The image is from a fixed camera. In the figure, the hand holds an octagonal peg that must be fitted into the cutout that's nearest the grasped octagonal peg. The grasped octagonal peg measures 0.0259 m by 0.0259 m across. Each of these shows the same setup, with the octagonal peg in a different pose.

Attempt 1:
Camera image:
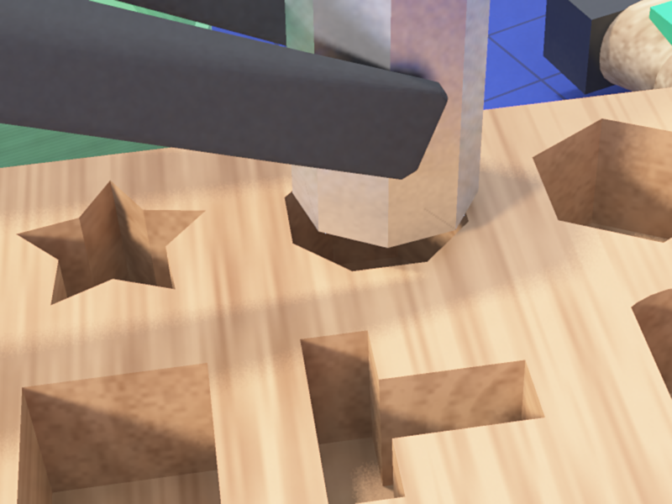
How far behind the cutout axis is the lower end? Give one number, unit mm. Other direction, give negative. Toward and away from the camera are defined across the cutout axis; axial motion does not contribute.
1.0
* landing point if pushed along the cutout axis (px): [385, 204]
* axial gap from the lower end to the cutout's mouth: 2.5 mm

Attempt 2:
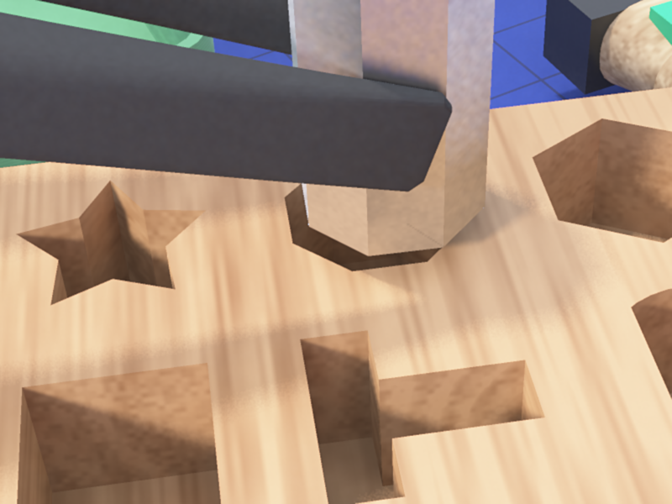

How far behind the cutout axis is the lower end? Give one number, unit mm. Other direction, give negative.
-1.6
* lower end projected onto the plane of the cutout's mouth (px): [392, 215]
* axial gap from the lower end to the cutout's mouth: 4.4 mm

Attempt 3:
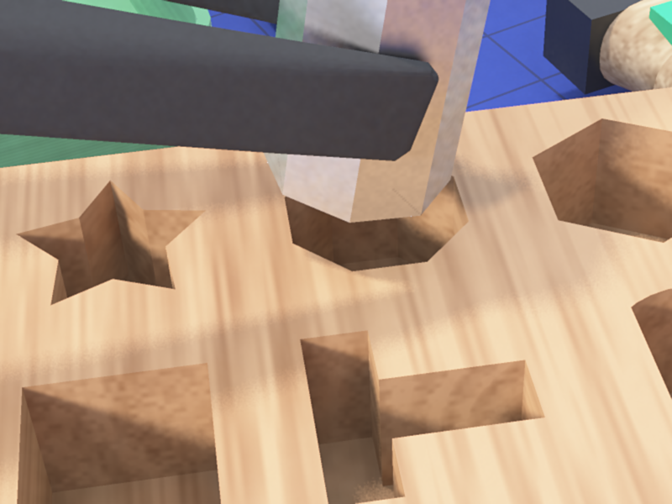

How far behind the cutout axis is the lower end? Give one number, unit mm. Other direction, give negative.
0.1
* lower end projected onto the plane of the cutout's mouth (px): [358, 209]
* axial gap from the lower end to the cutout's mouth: 8.4 mm

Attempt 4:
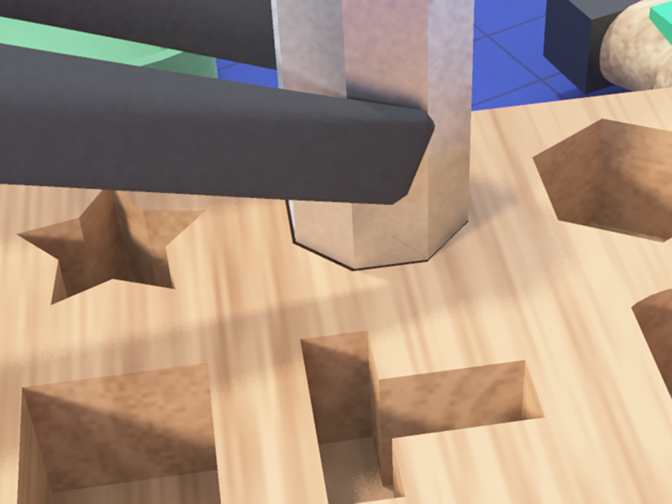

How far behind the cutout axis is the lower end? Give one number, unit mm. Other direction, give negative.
0.0
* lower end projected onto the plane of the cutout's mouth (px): [376, 208]
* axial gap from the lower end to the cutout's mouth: 0.2 mm

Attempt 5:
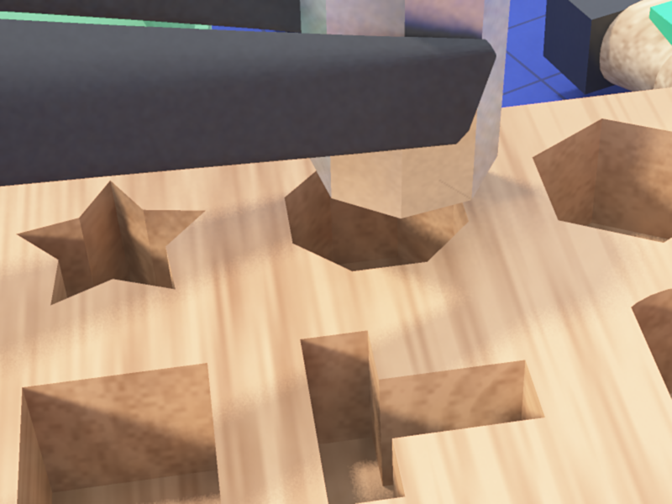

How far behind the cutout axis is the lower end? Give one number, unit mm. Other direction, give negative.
0.6
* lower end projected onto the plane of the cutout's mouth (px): [402, 205]
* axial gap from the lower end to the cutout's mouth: 9.7 mm

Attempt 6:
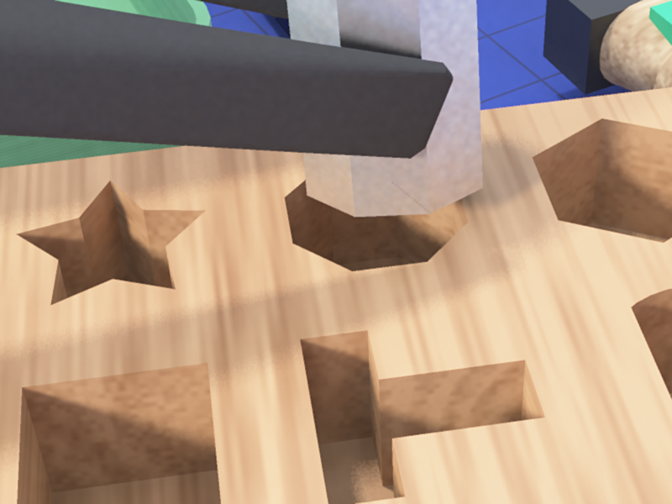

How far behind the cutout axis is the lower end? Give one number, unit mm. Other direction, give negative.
2.5
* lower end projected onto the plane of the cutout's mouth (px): [396, 198]
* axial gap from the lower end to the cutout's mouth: 4.4 mm
